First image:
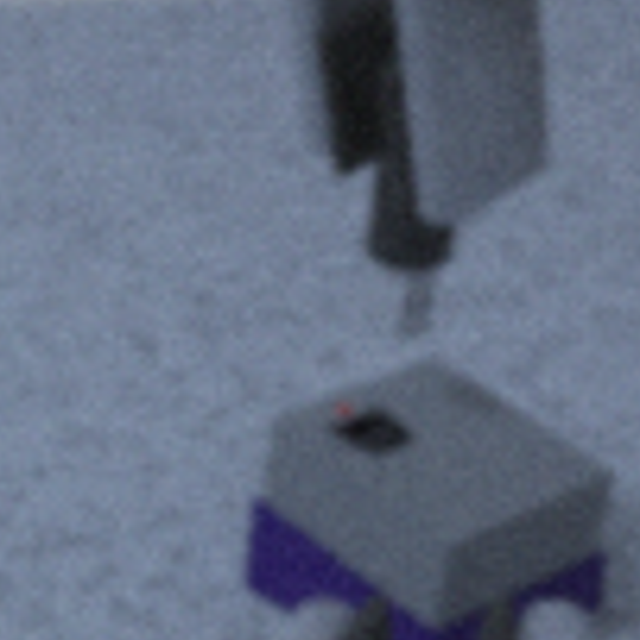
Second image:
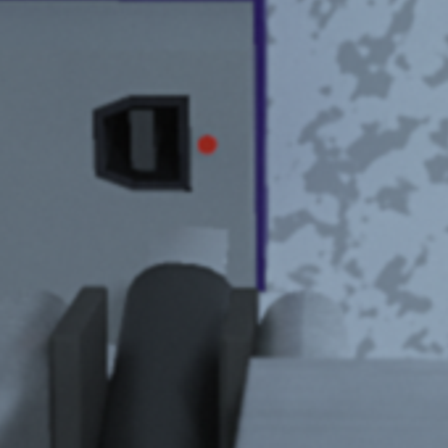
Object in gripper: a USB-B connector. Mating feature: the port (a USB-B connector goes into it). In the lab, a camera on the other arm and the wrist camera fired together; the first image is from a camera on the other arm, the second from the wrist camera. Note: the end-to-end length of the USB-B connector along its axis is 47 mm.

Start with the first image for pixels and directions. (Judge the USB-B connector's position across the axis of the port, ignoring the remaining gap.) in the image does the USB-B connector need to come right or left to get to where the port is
left

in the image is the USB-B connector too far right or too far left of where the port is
too far right

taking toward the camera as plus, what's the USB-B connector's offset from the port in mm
-8.8 mm

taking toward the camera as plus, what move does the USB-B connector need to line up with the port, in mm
+8.8 mm

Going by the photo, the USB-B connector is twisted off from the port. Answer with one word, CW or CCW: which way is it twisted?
CW

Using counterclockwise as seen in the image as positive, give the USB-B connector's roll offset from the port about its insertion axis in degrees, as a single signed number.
-5.3
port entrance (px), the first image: [374, 432]
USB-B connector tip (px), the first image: [397, 328]
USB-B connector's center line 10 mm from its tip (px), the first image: [406, 267]
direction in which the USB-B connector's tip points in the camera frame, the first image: [-0.17, 0.79, 0.59]
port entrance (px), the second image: [141, 143]
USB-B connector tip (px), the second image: [188, 262]
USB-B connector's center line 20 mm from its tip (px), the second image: [175, 359]
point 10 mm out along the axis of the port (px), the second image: [134, 184]
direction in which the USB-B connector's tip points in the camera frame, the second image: [0.01, -0.43, 0.90]
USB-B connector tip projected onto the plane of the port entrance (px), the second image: [195, 207]
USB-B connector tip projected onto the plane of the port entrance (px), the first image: [386, 402]

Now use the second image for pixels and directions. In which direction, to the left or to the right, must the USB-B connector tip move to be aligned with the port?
left

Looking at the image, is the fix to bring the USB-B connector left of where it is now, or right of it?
The fix is to bring it left.
